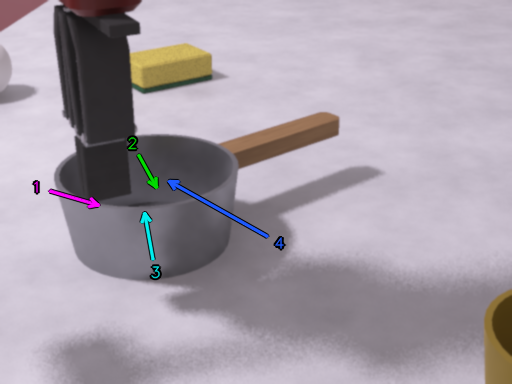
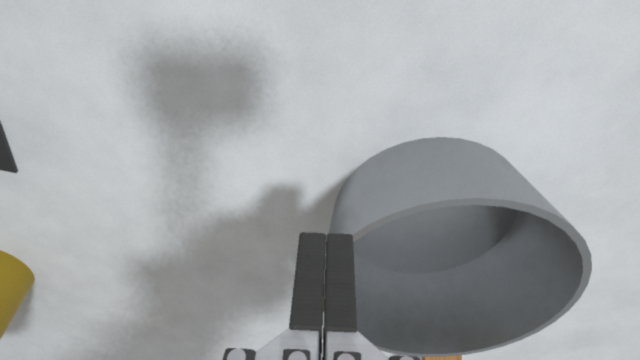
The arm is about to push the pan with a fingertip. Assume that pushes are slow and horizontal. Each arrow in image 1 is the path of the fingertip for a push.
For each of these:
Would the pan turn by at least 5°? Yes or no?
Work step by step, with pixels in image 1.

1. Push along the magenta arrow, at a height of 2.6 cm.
Center of mass: (160, 208)
Path: (50, 191) to (97, 204)
Looking along the push, its line passes 2.5 cm right of the center of mass.
Pushing on the right turns it counterclockwise.
Answer: Yes
